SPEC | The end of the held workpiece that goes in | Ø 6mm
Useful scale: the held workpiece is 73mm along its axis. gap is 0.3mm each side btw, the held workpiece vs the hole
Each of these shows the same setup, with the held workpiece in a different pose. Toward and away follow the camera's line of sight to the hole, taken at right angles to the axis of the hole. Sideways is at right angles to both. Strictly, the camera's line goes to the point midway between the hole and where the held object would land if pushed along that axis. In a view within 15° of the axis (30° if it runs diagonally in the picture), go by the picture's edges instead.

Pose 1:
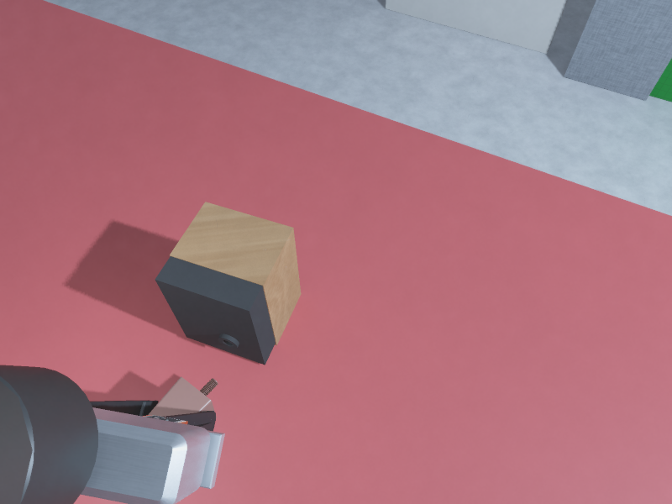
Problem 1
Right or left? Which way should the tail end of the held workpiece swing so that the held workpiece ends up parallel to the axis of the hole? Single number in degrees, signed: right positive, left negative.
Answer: +17.3
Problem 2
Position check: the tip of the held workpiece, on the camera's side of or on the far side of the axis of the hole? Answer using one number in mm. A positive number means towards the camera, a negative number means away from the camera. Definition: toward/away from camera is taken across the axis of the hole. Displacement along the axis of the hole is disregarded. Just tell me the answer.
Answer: 0
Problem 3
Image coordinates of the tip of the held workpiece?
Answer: (215, 381)
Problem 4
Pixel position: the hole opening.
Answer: (227, 343)
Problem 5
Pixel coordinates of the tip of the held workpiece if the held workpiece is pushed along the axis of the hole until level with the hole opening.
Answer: (233, 346)
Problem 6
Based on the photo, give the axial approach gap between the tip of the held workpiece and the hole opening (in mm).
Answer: 26

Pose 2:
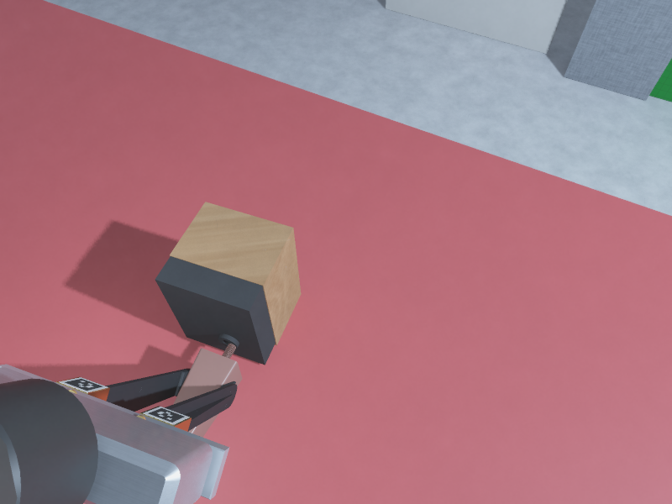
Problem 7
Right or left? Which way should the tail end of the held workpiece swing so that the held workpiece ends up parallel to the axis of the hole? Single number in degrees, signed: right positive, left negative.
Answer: +2.6
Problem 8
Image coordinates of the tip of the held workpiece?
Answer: (232, 345)
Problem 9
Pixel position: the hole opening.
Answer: (227, 343)
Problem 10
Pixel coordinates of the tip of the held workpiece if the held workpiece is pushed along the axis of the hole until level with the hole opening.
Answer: (232, 345)
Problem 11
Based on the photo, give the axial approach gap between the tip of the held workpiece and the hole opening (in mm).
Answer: 0

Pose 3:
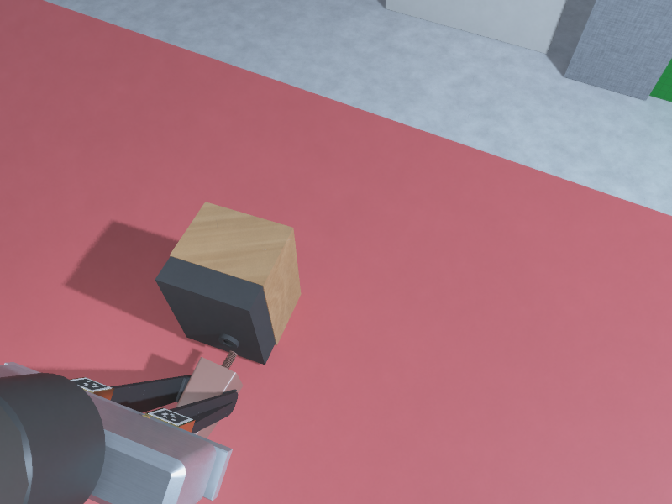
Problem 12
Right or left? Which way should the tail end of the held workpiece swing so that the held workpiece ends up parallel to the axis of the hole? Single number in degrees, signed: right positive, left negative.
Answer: +3.3
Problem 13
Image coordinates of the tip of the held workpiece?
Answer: (233, 352)
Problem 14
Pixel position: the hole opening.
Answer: (227, 343)
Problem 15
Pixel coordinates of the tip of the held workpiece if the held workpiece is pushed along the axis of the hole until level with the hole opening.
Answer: (236, 347)
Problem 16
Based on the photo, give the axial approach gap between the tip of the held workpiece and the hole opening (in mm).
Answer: 4

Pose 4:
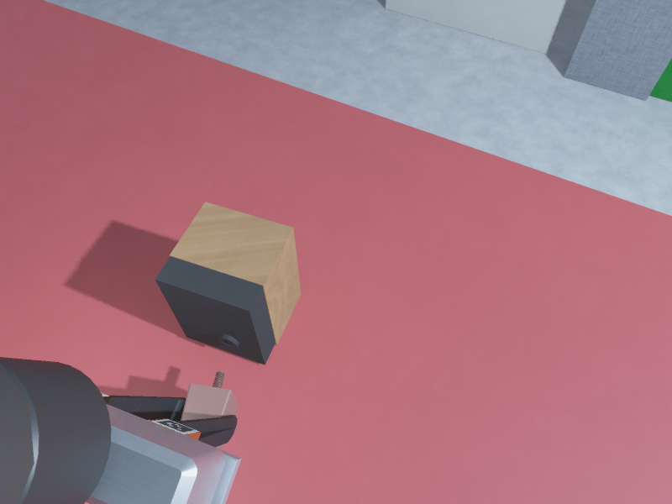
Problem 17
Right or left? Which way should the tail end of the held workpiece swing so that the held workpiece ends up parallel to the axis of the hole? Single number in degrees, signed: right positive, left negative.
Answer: -10.0
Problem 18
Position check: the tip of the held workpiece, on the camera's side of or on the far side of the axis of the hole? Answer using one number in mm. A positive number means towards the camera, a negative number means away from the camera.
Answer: +8
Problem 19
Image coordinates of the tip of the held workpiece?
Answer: (221, 372)
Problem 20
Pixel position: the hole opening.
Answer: (227, 343)
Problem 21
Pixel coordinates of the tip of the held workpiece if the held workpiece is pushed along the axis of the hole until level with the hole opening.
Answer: (236, 343)
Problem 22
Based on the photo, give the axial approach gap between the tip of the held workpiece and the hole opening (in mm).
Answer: 22

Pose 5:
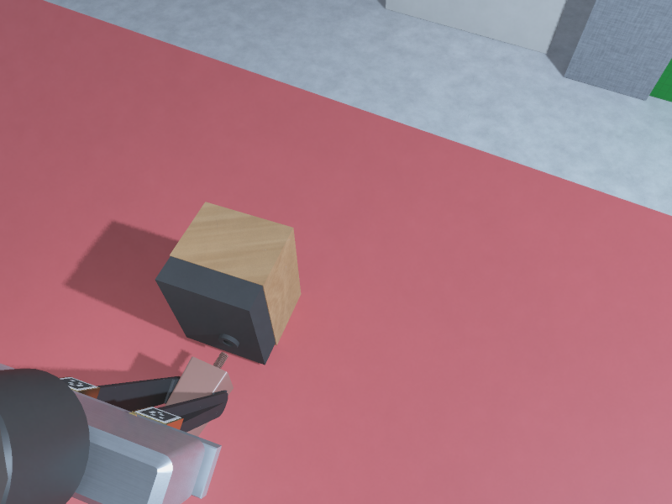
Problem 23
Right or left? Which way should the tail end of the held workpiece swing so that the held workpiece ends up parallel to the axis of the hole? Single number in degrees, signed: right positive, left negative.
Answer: +4.7
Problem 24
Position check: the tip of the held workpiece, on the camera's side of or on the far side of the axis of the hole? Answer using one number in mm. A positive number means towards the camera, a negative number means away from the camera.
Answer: +1
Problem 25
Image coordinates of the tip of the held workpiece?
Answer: (224, 354)
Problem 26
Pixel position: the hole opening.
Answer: (227, 343)
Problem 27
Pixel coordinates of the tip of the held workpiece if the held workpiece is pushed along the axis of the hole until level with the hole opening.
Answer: (230, 344)
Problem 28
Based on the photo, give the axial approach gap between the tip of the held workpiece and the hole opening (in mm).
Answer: 8

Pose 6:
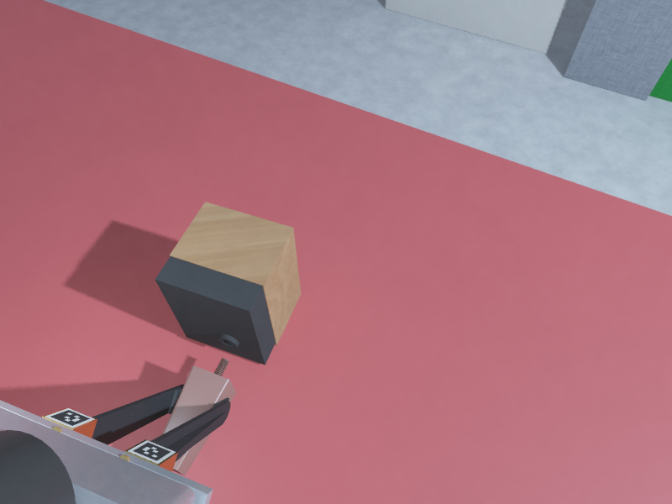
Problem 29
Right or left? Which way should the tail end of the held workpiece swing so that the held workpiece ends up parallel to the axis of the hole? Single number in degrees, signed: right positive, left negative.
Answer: +0.5
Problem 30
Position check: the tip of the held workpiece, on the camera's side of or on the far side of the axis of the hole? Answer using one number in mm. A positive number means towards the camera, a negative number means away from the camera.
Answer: -2
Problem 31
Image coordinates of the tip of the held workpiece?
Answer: (225, 360)
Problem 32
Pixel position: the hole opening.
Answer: (227, 343)
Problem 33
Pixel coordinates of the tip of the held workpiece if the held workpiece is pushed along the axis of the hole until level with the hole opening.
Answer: (232, 346)
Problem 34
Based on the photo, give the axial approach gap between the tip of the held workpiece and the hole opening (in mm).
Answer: 10

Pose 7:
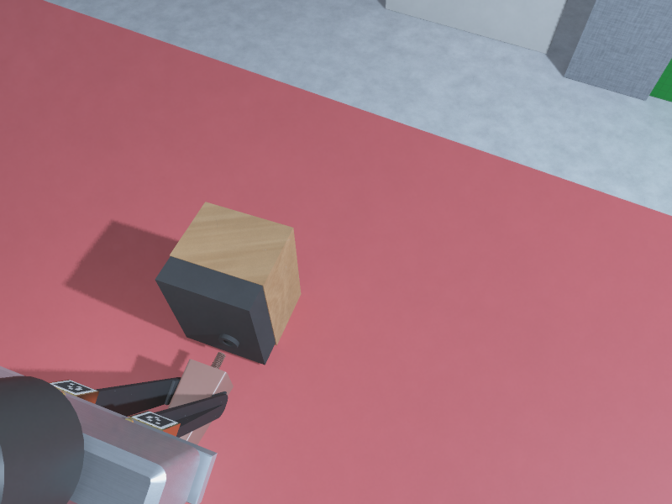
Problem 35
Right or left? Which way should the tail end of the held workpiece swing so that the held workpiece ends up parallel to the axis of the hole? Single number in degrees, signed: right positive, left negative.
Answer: 0.0
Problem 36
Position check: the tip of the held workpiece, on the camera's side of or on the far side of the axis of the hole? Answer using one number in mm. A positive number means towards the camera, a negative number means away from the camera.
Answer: 0
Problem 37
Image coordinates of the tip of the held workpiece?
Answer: (222, 354)
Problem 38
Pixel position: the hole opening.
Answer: (227, 343)
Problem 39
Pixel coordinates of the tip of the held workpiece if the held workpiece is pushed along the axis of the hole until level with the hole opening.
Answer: (227, 343)
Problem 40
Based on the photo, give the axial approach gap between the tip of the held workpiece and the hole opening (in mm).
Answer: 8

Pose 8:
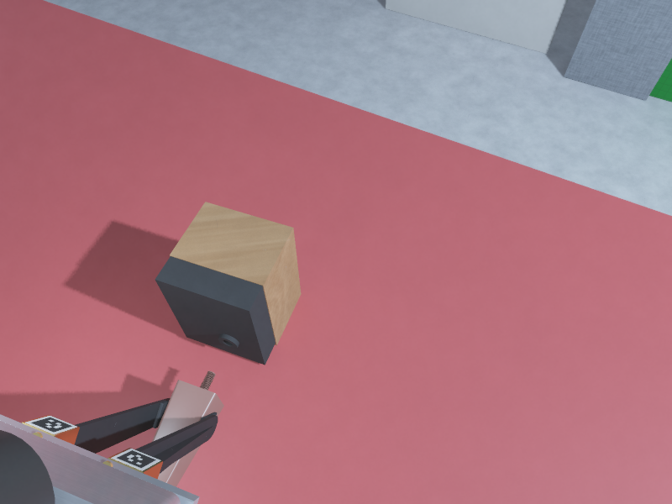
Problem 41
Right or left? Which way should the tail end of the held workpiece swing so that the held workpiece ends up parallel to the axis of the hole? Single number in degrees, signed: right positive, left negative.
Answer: -1.1
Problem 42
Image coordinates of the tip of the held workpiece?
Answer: (211, 372)
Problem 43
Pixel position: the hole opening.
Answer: (227, 343)
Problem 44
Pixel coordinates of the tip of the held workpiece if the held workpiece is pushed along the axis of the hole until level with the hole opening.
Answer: (227, 343)
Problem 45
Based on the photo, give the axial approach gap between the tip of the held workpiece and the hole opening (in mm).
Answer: 22
